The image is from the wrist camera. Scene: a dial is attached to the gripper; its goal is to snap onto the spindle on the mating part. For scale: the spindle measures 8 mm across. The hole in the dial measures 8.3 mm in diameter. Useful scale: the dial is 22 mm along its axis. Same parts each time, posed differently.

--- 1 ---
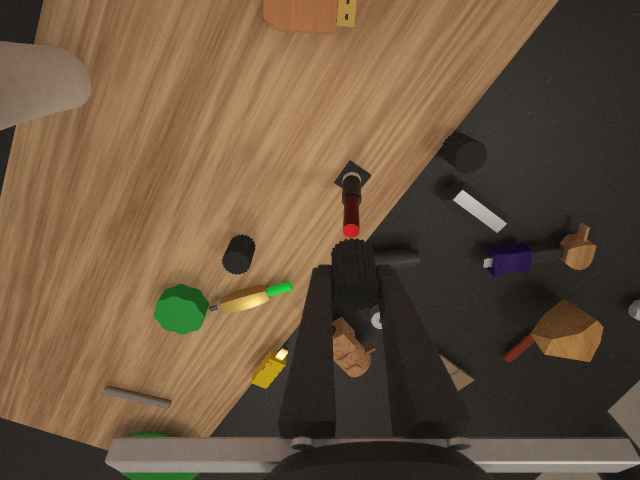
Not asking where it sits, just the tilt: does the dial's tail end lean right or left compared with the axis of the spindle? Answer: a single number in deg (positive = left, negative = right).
-4
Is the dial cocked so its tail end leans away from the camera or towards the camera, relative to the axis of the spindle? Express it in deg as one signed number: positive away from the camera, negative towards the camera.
9
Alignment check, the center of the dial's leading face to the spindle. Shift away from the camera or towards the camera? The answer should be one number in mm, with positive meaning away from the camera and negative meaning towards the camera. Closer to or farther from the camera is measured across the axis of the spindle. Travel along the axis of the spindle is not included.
5.6
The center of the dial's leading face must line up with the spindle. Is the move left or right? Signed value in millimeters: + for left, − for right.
0.6
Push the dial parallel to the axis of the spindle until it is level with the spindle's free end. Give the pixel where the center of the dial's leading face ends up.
[352, 220]

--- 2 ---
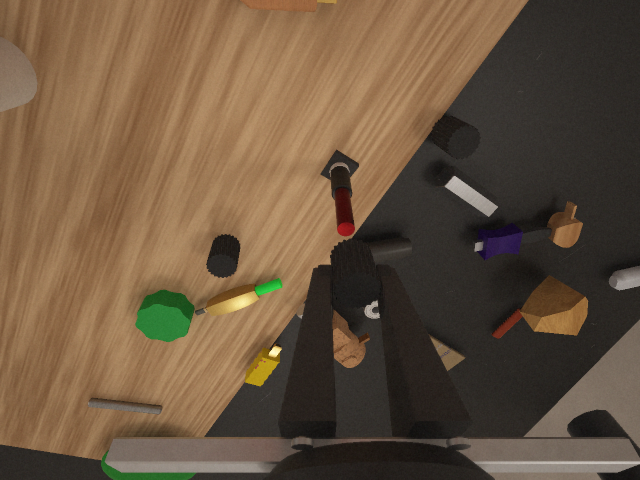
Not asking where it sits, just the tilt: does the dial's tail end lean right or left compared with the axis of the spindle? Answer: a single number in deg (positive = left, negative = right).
-2
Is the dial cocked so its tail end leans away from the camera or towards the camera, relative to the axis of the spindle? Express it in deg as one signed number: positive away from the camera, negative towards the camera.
-8
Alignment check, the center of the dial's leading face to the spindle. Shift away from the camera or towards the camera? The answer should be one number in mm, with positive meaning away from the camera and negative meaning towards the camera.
-1.1
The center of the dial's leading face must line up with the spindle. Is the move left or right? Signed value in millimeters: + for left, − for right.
0.7
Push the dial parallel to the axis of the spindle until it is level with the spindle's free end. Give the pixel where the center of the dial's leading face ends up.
[347, 231]

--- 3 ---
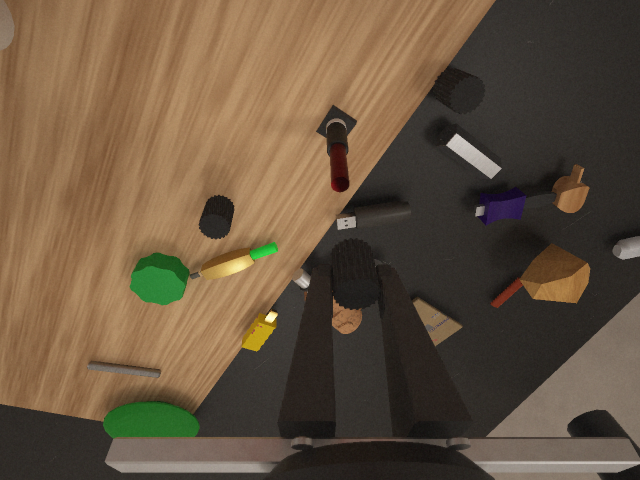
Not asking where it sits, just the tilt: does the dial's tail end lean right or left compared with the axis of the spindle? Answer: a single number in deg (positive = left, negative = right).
-2
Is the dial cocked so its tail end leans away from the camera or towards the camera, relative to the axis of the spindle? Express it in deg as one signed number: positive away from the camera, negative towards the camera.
-4
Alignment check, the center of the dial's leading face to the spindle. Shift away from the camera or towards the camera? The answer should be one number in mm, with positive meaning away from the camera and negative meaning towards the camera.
-17.4
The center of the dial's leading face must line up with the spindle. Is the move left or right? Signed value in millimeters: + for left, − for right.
2.2
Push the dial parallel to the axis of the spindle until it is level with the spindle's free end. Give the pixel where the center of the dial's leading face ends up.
[347, 215]

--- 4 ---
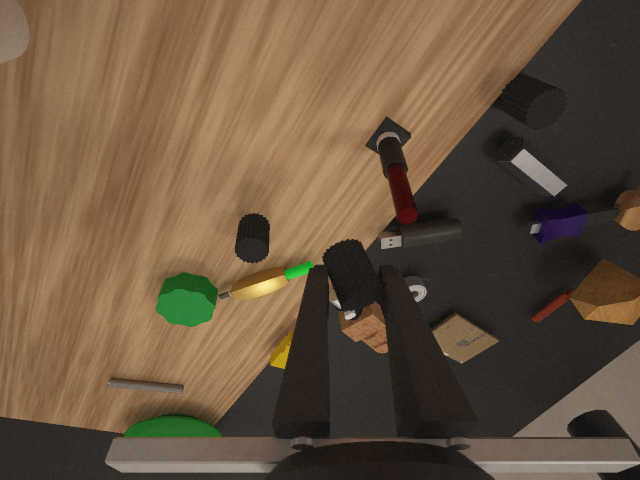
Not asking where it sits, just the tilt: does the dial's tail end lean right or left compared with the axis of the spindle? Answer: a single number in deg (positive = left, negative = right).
-16
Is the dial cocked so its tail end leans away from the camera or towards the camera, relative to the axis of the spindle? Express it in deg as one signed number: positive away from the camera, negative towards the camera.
13
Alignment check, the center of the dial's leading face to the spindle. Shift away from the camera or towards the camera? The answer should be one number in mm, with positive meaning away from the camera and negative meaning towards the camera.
-10.6
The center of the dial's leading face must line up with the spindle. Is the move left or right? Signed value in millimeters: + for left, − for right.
-27.1
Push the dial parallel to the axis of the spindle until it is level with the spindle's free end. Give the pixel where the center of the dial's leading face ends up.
[341, 245]

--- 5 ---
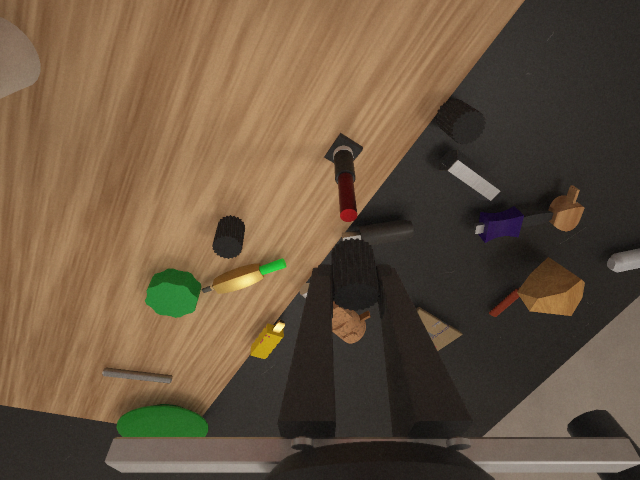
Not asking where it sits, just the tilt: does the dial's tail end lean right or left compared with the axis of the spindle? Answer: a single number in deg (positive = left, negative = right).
0
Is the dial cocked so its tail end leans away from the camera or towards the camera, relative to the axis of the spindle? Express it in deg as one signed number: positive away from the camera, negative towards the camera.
0
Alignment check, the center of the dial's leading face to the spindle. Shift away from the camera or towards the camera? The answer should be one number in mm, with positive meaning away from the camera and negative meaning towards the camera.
0.0
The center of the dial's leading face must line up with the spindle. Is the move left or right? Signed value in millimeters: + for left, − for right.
0.0
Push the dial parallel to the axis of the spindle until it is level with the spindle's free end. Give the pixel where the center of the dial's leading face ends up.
[348, 215]

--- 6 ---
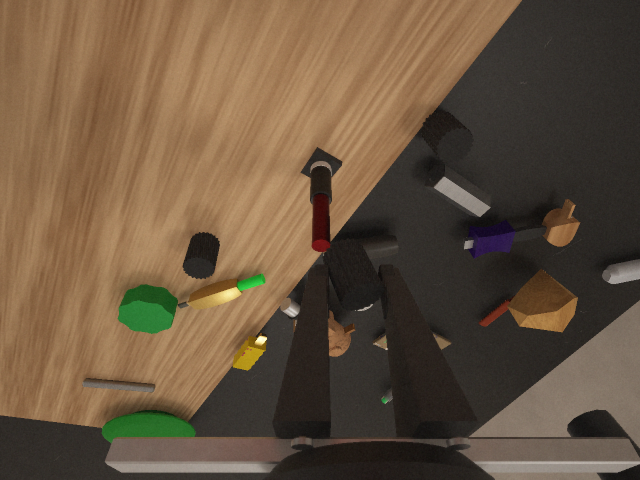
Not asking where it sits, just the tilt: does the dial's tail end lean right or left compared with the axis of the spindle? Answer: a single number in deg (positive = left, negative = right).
-17
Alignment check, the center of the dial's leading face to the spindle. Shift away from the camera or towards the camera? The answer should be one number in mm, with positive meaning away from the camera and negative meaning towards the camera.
1.4
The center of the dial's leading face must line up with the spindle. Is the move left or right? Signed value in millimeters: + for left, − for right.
8.8
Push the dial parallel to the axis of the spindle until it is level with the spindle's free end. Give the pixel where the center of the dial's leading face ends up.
[342, 243]
